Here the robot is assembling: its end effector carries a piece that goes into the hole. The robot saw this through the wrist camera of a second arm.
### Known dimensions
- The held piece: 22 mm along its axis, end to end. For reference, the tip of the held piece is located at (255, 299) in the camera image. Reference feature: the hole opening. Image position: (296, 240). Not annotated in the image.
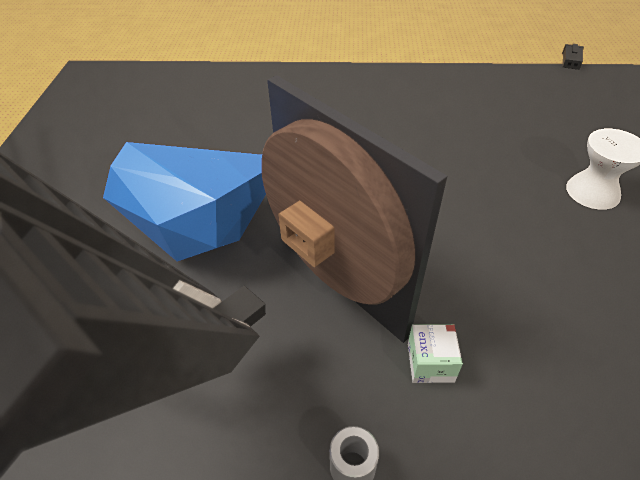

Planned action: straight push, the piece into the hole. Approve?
No. Swing the piece's rear end 6° farther from the camera, pivoting on its tip. Turn it 3° counterclockwise, as seen from its rear end. Shift the piece 9.2 mm up in the image and 7.7 mm closer to the camera. Then guide it straight in.
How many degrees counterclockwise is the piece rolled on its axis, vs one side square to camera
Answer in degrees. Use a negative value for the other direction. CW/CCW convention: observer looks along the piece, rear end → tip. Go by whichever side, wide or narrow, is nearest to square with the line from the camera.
29
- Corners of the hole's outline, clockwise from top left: (285, 225), (307, 242), (307, 255), (287, 238)
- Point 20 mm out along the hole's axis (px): (253, 269)
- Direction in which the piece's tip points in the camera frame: [0.68, -0.51, 0.52]
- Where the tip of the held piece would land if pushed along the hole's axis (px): (304, 265)
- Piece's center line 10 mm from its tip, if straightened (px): (233, 315)
